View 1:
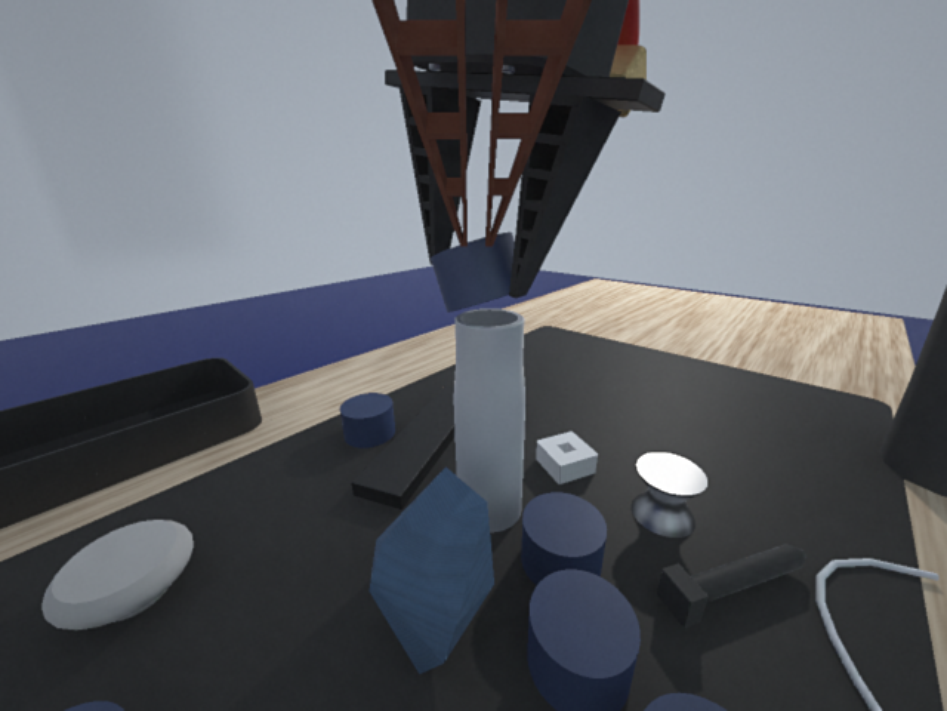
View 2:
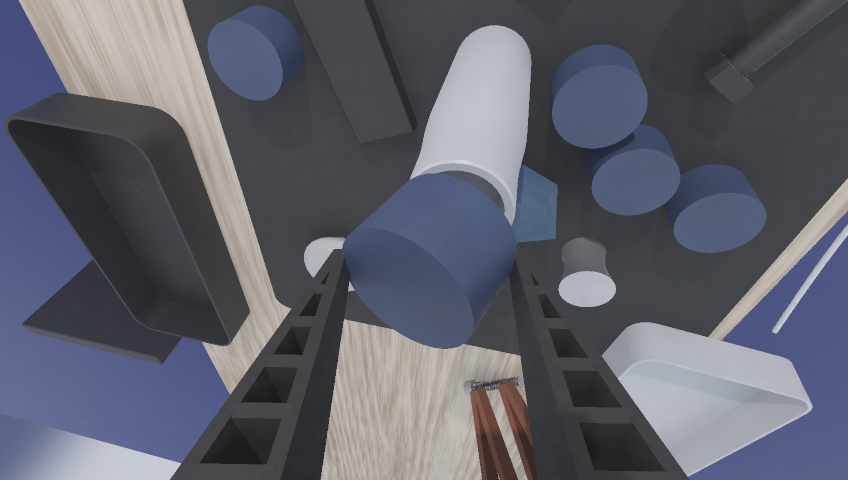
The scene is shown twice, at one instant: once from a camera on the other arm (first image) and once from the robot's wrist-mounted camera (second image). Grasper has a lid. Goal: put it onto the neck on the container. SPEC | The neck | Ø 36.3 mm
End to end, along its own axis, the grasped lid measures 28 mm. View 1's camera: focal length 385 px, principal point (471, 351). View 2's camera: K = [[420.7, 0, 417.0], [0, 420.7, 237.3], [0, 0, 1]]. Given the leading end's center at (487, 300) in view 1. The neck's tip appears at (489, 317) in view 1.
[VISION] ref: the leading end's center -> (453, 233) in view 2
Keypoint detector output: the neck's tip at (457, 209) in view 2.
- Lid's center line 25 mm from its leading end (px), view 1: (472, 251)
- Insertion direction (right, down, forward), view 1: [0.02, 0.93, 0.37]
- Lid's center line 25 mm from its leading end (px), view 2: (408, 285)
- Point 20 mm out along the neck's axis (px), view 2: (447, 251)
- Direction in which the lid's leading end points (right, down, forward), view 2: [0.54, -0.58, 0.61]
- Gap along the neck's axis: 9.6 mm
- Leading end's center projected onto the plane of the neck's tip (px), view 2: (457, 214)
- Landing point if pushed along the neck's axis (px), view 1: (487, 318)
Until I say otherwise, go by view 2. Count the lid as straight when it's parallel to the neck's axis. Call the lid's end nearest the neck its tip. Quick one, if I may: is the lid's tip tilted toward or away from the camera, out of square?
Toward
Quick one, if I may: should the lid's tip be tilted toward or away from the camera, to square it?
Away
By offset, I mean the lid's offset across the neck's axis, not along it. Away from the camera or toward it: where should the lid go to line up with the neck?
Toward it
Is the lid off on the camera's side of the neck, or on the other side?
the other side
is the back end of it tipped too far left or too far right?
left
